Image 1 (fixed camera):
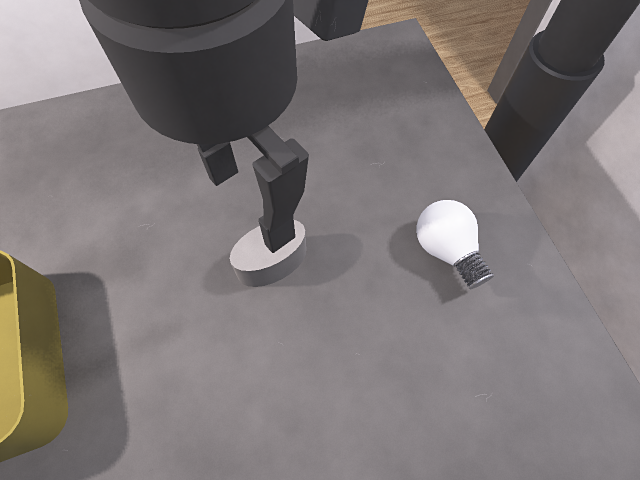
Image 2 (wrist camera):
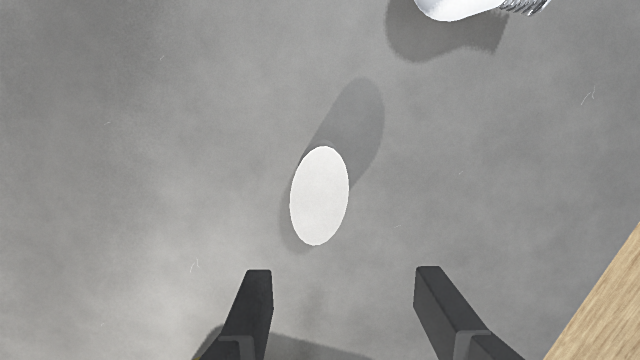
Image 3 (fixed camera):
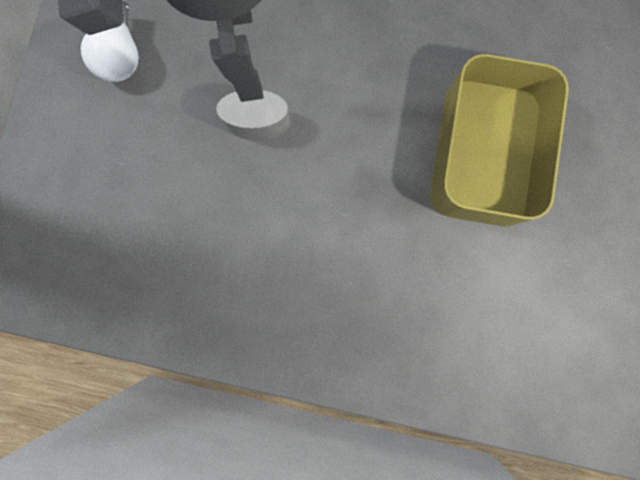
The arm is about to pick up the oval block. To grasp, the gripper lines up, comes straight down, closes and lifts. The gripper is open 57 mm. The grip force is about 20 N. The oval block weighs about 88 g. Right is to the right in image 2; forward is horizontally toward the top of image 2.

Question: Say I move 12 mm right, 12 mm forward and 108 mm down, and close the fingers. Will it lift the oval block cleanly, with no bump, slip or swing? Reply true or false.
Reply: false

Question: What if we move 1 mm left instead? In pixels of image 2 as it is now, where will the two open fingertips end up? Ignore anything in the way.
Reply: (269, 290) and (411, 287)

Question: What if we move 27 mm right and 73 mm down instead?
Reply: (331, 219) and (418, 218)

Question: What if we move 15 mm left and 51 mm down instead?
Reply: (260, 234) and (358, 232)

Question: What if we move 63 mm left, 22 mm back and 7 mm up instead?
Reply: (112, 352) and (256, 349)

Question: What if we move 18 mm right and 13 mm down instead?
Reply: (317, 272) and (444, 269)

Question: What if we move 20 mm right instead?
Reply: (321, 289) and (462, 287)

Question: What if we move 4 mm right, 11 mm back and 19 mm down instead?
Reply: (287, 285) and (406, 282)

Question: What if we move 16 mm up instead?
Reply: (266, 318) and (428, 314)
